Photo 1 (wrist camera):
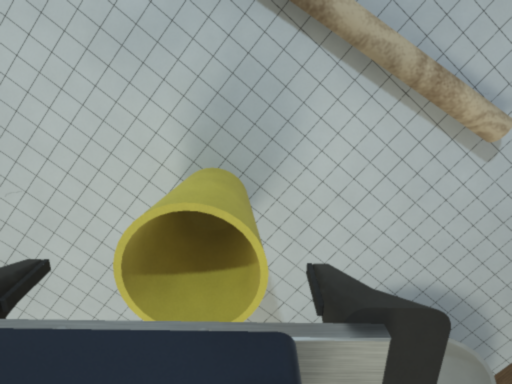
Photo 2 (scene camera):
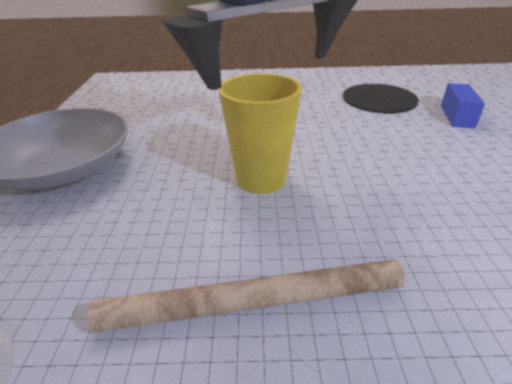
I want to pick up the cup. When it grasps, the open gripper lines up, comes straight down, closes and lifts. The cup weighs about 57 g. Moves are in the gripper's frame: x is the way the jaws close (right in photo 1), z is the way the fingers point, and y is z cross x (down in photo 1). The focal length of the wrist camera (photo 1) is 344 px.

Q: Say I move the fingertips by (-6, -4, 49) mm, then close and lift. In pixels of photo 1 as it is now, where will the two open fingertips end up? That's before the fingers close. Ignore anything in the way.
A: (91, 207) and (282, 210)

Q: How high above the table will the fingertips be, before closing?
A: 58 mm

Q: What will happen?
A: It's held firmly, and lifts cleanly.

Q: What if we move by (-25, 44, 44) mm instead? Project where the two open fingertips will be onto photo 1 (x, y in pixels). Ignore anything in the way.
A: (63, 291) and (244, 294)

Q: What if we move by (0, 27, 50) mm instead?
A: (109, 258) and (289, 261)
